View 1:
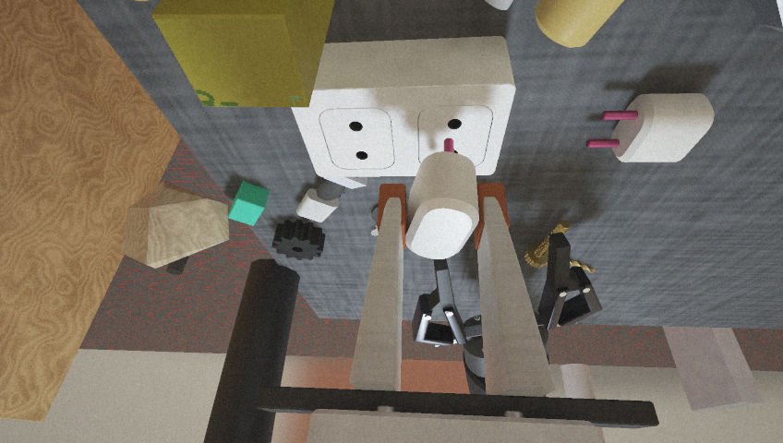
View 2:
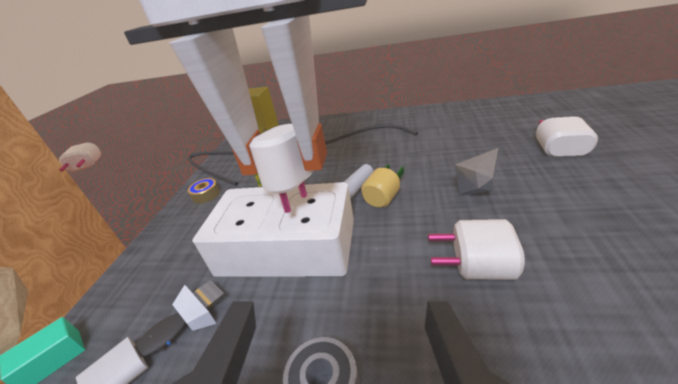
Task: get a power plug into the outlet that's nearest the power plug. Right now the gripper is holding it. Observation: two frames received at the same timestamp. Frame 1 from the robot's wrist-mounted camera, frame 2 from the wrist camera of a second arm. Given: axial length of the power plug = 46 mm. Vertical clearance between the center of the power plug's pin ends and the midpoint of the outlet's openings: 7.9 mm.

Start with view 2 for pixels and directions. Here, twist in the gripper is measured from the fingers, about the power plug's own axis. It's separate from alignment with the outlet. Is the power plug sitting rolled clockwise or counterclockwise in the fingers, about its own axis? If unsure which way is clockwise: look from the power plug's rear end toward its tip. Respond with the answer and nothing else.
Clockwise

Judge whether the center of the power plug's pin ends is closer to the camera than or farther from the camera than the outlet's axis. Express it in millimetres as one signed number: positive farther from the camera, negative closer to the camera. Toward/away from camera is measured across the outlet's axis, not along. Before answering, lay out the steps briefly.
View 2: tip at (296, 203), outlet at (308, 210)
View 1: tip at (441, 157), outlet at (453, 139)
Let g be the gap along the axis, d the offset away from view 2's camera, and s the offset to the right in view 2
s ≈ -6.1 mm
In view 2 it looks 5.8 mm out along the axis: 0.8 g + 0.6 d + 0.01 s = 5.8
In view 1 it looks 7.4 mm out along the axis: 0.71 g - 0.67 d - 0.19 s = 7.4
Solving: g = 8.0 mm, d = -0.9 mm
So: -0.9

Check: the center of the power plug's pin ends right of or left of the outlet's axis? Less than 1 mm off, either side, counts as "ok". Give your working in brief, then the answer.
Tip at (296, 203), outlet at (308, 210)
Gap along the axis ≈ 7.9 mm
Pushed straight in, it lands at (299, 213)
Its miss has a component of 9.7 px left
Scale that way ≈ 1.59 px/mm
Offset = 9.7 / 1.59 = 6.1 mm
So: Left

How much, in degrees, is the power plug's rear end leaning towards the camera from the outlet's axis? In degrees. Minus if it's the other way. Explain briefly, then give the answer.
If it were straight, the power plug would be seen about 55° from end-on
It's seen about 64° from end-on
Its rear end leans 64 - 55 = 9° farther from the camera, so its tip points closer to the camera
So: -9

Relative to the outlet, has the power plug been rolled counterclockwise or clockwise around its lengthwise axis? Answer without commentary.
Clockwise
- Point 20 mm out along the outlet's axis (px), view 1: (455, 173)
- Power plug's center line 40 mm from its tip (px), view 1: (440, 223)
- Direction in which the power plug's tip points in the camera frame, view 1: [0.10, -0.75, 0.65]
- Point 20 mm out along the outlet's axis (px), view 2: (301, 184)
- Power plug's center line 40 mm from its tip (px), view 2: (279, 142)
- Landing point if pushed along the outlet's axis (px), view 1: (441, 144)
